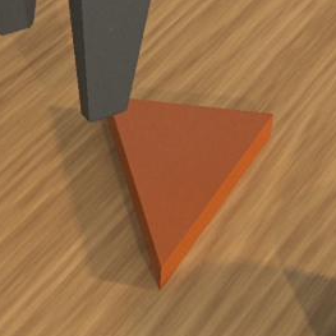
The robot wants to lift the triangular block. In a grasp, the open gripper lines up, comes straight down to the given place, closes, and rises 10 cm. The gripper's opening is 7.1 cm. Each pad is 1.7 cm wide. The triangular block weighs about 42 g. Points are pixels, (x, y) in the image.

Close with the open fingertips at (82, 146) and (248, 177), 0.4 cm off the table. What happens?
It's held firmly, and lifts cleanly.
